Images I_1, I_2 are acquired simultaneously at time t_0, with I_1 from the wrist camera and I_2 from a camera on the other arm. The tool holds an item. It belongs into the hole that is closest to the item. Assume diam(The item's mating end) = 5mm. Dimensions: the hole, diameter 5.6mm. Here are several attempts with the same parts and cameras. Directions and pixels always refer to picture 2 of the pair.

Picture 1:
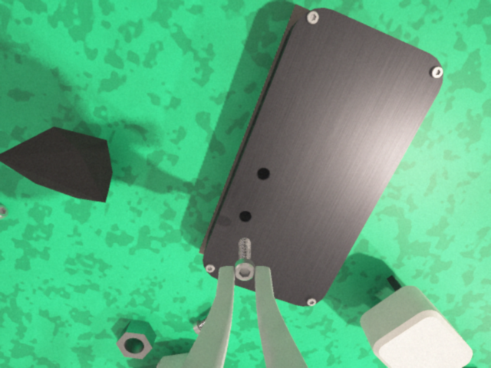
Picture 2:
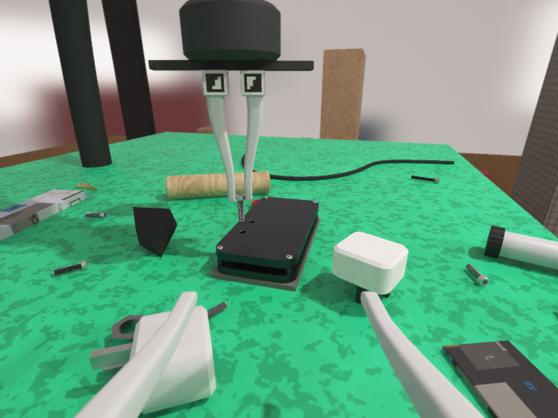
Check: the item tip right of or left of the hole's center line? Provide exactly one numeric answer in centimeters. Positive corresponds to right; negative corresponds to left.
0.0

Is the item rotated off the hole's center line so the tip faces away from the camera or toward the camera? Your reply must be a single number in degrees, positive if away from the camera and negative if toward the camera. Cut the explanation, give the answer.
0

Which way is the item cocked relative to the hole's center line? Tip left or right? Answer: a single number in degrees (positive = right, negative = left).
0
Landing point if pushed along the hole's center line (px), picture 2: (242, 234)

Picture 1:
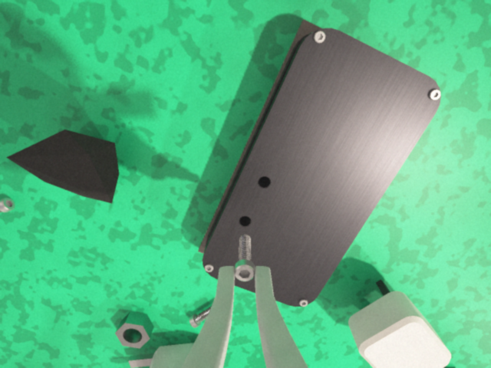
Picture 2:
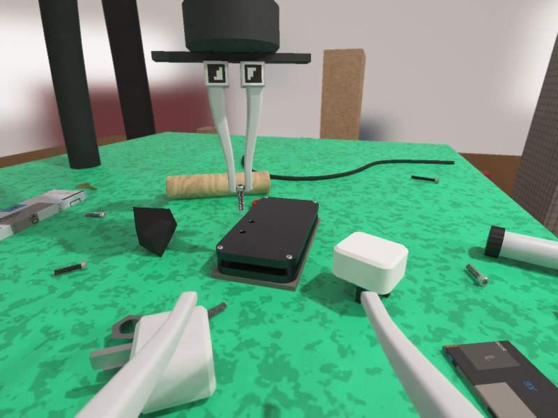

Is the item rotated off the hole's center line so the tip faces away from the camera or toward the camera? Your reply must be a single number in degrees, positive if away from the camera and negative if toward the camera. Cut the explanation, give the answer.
4

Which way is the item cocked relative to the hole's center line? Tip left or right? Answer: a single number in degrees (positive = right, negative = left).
0
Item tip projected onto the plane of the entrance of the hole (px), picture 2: (242, 230)

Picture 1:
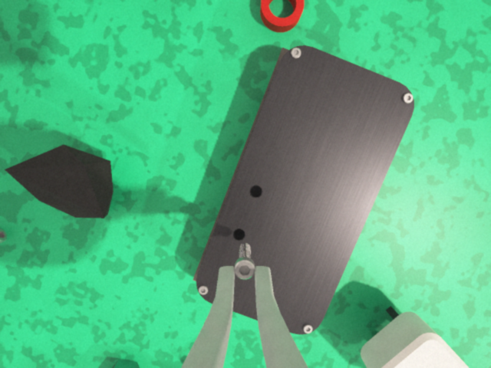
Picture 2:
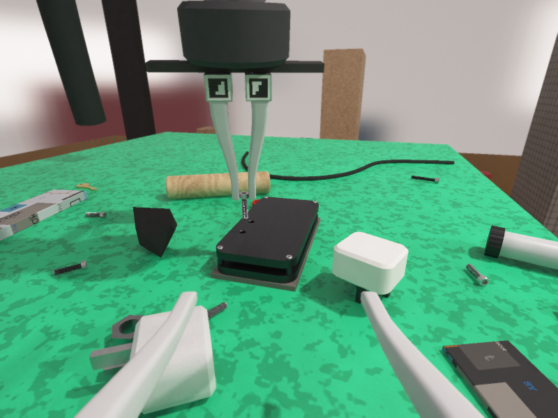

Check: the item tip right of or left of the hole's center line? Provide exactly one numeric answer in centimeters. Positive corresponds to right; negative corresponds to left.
0.3

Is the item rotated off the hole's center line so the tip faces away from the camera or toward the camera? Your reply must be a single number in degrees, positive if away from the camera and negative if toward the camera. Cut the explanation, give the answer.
3

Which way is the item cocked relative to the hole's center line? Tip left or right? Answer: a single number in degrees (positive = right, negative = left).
0
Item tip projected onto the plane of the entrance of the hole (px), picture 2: (246, 232)
